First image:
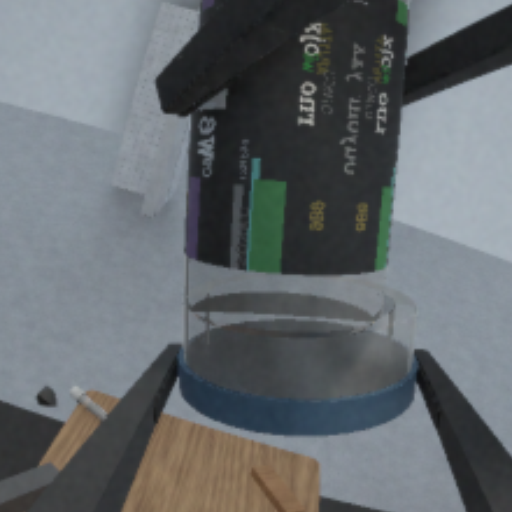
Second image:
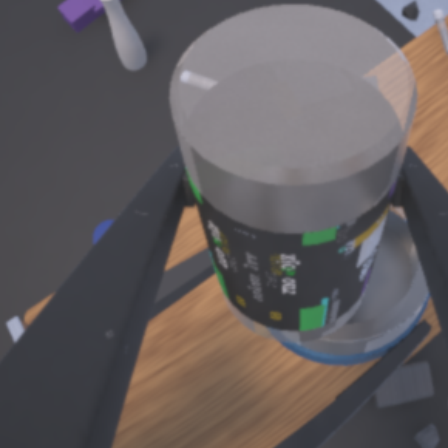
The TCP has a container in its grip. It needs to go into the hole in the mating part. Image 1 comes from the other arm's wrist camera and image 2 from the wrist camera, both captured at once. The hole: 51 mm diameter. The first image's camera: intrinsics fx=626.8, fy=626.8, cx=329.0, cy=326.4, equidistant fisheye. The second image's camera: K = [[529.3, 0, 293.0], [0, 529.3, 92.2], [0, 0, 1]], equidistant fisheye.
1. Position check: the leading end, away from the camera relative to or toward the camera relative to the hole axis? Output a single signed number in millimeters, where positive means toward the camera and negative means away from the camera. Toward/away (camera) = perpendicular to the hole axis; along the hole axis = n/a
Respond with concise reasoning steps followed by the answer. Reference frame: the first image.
The first image: leading end at (282, 311), hole at (300, 297)
The second image: leading end at (293, 275), hole at (343, 253)
Let g be the gap along the axis, d the offset away from the first image's camera, and s the offset to the right in the first image
s ≈ -4.4 mm
In the first image it looks -3.6 mm out along the axis: 0.97 g + 0.25 d = -3.6
In the second image it looks -15.7 mm across the axis (right is positive): 0.68 d + 0.73 s = -15.7
Solving: g = 1.0 mm, d = -18.4 mm
Answer: +18.4
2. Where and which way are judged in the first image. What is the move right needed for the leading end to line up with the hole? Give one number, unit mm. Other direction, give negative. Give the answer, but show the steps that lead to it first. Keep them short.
Leading end at (282, 311), hole at (300, 297)
Gap along the axis ≈ 1.0 mm
Pushed straight in, it lands at (282, 316)
Its miss has a component of 17.2 px left
Scale that way ≈ 3.92 px/mm
Offset = 17.2 / 3.92 = 4.4 mm
Answer: +4.4
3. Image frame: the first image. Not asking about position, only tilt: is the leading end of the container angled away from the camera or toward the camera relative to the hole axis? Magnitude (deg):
Toward, 2°
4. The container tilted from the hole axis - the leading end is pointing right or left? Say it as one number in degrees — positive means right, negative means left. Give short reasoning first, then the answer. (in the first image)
Leading end at (282, 311)
50 mm back along its center line: (297, 101)
If it were straight, that would be at (290, 100)
The difference has a component of 6.4 px right
At about 4.38 px/mm, that's 6.4 / 4.38 = 1.5 mm
Its tail end leans asin(1.5 / 50) = 2° that way, so its leading end points left
Answer: -2
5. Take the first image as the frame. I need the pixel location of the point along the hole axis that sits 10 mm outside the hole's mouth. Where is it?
(301, 261)
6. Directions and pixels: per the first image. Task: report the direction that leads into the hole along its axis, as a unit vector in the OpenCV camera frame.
[-0.05, 0.96, 0.29]
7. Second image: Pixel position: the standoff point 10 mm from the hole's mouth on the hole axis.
(345, 239)
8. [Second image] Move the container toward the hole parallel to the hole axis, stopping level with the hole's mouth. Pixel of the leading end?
(293, 276)
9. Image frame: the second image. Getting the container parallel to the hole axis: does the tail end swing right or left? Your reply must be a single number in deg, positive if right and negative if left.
-2
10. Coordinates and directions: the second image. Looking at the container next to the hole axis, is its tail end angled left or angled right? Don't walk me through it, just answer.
Right
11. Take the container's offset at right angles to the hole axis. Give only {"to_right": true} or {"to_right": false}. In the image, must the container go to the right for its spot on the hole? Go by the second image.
{"to_right": true}
